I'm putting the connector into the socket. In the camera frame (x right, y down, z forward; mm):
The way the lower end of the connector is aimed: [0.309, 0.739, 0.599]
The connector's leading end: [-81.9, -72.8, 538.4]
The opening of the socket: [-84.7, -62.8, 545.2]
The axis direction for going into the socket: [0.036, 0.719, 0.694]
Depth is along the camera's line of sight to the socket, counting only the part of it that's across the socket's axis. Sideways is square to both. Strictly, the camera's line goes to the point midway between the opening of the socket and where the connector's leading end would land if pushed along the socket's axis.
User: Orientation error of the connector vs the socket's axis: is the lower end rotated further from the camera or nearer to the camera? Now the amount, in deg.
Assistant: nearer, 8°

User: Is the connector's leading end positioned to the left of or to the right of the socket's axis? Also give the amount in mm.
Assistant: right, 4 mm

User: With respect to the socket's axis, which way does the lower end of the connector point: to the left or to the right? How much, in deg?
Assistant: right, 15°

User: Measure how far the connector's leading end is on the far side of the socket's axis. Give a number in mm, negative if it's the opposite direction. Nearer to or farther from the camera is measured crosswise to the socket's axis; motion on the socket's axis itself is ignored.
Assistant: 1
